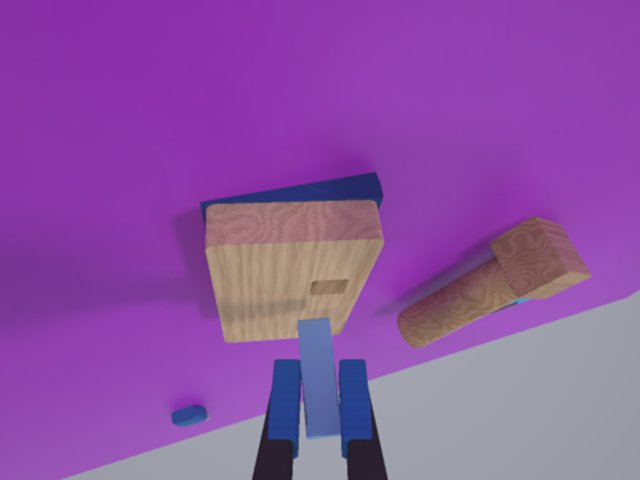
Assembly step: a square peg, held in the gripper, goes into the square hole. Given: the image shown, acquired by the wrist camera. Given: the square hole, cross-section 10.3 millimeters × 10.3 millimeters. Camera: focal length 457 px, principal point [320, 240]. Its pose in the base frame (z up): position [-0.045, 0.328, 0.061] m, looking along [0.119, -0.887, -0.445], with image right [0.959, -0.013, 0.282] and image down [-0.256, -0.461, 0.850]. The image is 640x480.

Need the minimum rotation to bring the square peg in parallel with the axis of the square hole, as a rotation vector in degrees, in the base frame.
[-2, 1, 0]
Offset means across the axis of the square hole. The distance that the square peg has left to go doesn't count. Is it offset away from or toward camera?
Away
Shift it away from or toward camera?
Toward
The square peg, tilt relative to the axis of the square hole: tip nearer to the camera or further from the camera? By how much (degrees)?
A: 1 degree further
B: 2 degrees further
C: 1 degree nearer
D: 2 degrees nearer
D
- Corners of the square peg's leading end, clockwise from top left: [296, 319], [329, 316], [329, 325], [298, 328]
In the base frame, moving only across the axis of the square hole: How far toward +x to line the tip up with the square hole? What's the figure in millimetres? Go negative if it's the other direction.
5.1
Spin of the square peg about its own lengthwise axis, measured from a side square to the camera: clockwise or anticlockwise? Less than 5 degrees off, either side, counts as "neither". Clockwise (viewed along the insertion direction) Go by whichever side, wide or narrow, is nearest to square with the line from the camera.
neither
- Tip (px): [313, 323]
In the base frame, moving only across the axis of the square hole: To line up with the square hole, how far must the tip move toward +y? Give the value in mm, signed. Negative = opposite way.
9.7
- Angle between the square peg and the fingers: 27 degrees
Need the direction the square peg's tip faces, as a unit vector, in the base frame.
[0.19, 0.02, -0.98]
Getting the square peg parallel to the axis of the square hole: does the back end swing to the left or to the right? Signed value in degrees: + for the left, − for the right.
-1
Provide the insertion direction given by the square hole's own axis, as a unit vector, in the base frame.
[0.17, -0.02, -0.98]
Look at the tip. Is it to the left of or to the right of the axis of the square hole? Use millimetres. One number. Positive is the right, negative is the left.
-5.4
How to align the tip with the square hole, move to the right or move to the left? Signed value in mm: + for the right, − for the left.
5.4
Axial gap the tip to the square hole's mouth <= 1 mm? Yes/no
No
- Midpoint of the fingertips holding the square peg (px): [319, 368]
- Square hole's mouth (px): [328, 287]
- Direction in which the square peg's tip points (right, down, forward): [-0.10, -0.89, 0.44]
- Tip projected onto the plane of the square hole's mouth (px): [311, 302]
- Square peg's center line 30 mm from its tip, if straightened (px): [325, 433]
